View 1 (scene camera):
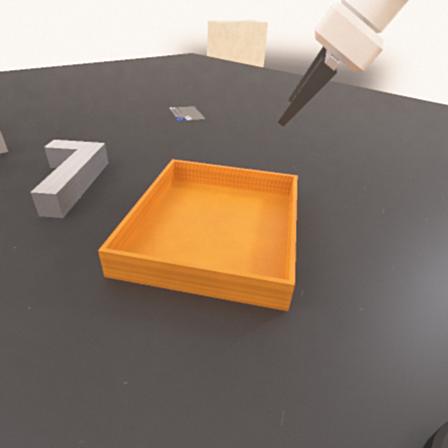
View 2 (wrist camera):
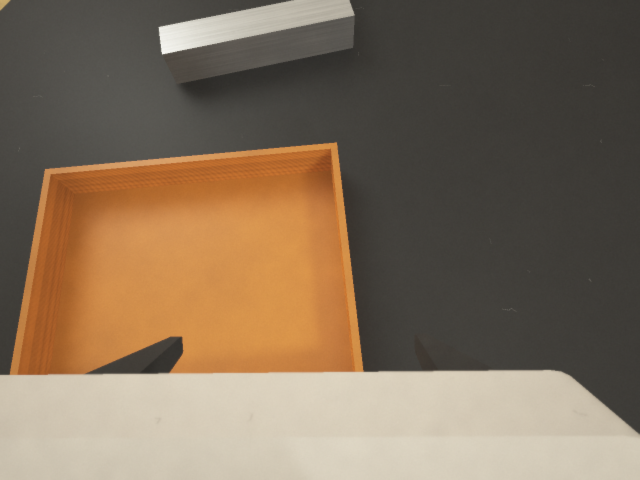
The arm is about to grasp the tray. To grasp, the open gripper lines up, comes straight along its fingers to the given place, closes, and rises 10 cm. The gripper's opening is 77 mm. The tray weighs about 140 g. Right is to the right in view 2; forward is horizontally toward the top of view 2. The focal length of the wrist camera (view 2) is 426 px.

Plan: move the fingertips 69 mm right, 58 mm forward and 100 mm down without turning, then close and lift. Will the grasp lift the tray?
No.
